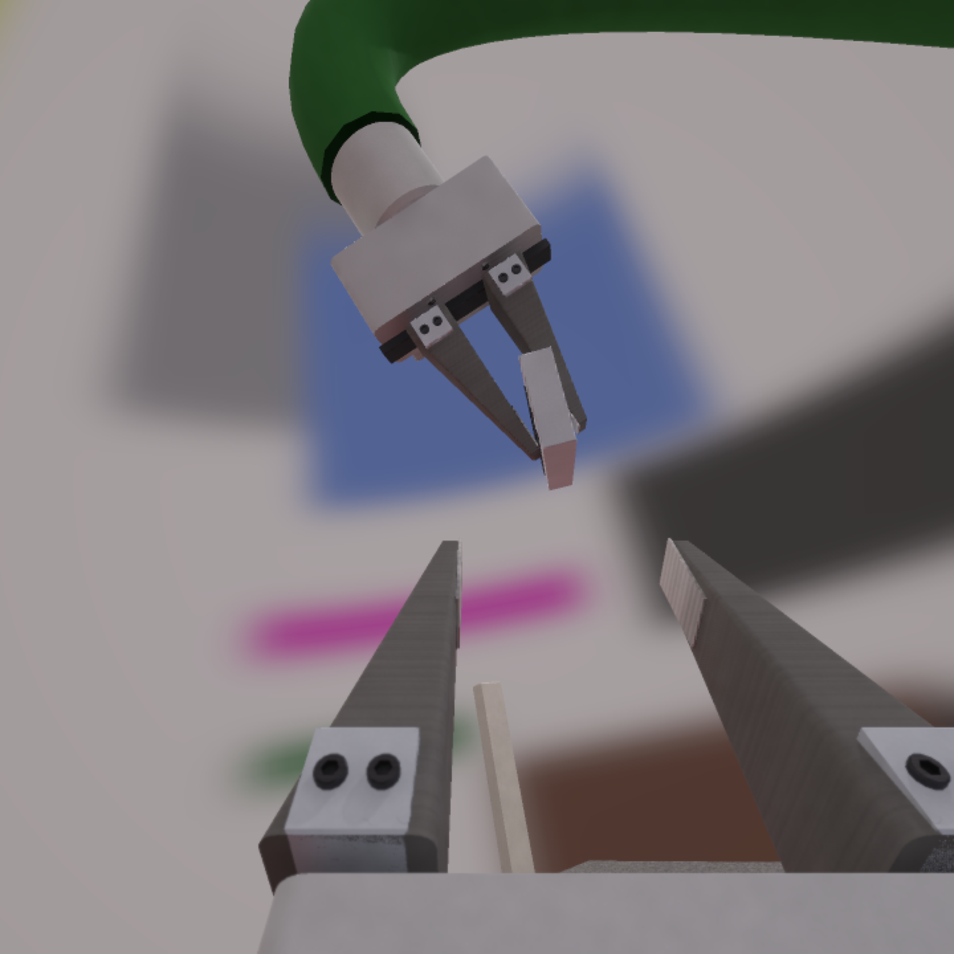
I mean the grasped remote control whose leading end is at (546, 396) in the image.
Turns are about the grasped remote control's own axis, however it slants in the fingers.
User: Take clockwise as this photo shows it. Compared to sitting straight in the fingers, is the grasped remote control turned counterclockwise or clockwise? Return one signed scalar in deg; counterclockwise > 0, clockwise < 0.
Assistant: -18.4
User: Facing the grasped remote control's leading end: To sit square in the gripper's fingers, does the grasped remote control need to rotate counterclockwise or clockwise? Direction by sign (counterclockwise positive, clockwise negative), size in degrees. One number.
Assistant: +18.4
